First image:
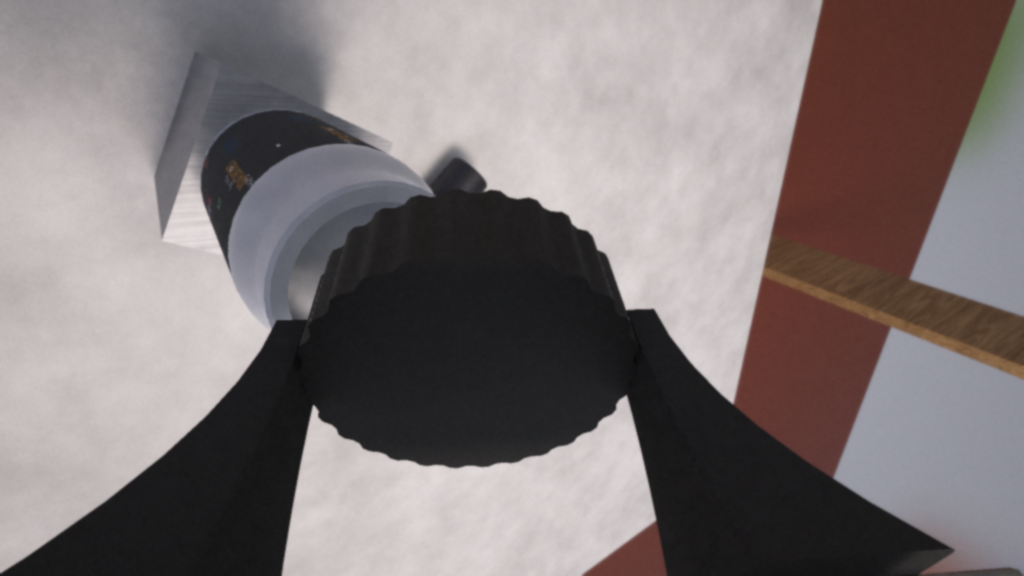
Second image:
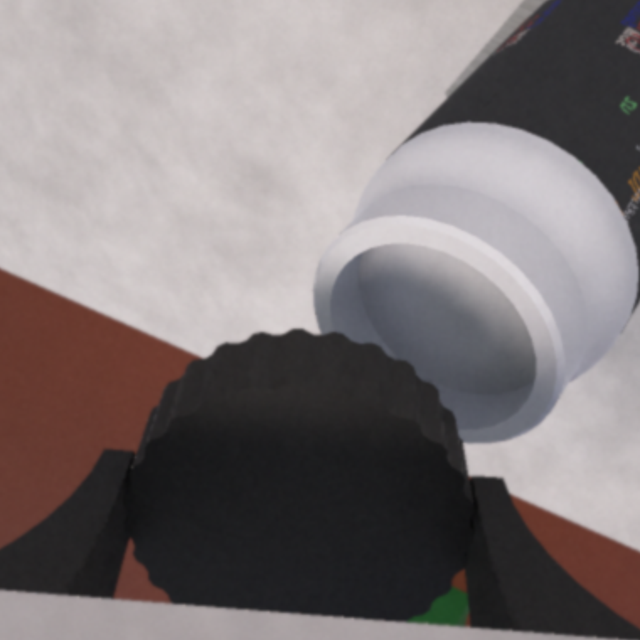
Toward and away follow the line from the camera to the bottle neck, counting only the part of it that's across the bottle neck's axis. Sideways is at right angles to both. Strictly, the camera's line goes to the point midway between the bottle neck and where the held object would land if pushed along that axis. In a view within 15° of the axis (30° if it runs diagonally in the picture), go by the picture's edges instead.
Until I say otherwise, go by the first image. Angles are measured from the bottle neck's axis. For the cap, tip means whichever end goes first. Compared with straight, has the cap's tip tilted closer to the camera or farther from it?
Farther from the camera.

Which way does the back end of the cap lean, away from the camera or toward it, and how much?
Toward the camera, 3.8 degrees.

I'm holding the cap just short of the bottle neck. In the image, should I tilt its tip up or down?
Down

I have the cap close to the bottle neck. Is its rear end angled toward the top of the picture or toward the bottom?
Bottom

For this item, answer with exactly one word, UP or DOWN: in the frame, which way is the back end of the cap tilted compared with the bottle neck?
DOWN

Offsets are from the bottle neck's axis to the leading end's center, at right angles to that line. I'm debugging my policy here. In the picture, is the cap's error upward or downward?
Upward

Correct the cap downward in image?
Yes

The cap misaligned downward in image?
No
